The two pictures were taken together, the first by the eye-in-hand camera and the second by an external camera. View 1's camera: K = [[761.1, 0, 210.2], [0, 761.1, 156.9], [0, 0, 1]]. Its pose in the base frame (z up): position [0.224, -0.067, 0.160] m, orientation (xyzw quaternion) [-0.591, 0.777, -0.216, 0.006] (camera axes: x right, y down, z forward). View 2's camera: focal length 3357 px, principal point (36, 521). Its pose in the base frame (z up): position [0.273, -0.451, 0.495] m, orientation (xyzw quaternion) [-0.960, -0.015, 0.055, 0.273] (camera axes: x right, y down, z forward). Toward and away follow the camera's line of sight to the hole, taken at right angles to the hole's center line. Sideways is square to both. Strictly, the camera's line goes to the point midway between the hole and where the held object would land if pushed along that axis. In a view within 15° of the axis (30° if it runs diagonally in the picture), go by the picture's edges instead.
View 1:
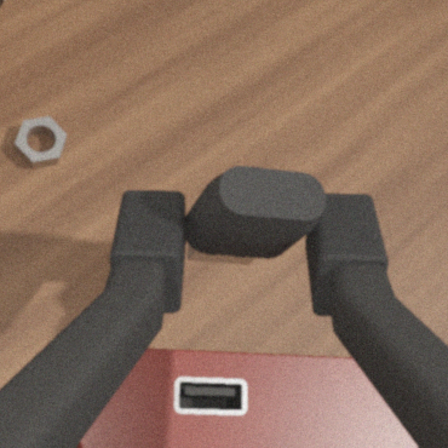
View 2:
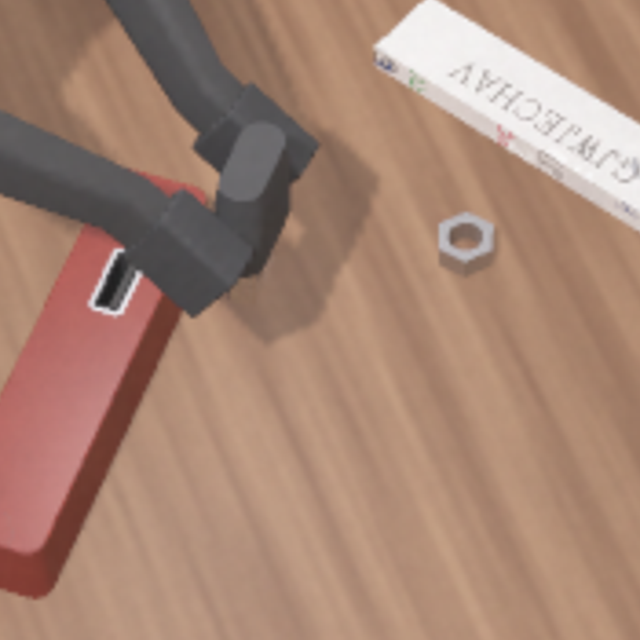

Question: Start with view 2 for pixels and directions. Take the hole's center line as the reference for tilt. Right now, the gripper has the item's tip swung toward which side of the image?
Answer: Left
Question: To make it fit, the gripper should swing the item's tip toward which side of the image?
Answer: Right
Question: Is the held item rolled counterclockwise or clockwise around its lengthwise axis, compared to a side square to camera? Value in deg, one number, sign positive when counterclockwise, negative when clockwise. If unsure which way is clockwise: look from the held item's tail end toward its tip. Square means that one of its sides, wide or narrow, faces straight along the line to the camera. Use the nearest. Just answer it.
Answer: -21.6
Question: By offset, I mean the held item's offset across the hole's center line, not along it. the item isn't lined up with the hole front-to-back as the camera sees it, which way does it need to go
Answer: back, away from the camera
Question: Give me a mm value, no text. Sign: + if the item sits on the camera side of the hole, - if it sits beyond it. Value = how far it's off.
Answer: 9.5
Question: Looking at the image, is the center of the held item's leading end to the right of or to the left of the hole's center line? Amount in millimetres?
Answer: right, 23.4 mm
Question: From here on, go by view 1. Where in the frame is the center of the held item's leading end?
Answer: (218, 251)
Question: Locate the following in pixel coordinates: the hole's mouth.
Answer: (211, 396)
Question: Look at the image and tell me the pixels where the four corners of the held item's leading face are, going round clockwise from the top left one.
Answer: (187, 236), (249, 242), (249, 265), (186, 260)
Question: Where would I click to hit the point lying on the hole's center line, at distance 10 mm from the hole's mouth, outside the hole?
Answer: (225, 392)
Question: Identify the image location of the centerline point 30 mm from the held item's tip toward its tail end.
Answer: (268, 198)
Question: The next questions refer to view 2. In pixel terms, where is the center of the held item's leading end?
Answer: (253, 276)
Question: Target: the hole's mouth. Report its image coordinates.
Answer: (118, 281)
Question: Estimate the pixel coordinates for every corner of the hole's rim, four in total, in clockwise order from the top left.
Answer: (118, 251), (144, 258), (118, 312), (92, 305)
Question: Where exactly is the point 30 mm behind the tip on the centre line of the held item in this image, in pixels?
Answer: (252, 170)
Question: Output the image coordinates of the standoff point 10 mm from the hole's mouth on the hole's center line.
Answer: (114, 248)
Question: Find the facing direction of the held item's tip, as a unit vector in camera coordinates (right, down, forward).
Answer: [0.06, 0.52, 0.85]
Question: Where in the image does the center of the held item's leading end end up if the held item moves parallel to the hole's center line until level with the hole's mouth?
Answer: (256, 311)
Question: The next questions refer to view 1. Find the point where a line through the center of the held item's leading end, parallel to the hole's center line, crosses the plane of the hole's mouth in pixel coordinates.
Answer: (205, 263)
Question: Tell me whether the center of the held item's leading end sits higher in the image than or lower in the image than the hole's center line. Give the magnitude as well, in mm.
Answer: higher, 22.4 mm
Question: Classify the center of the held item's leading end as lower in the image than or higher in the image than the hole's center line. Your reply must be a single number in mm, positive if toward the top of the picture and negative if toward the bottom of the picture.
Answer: 22.4
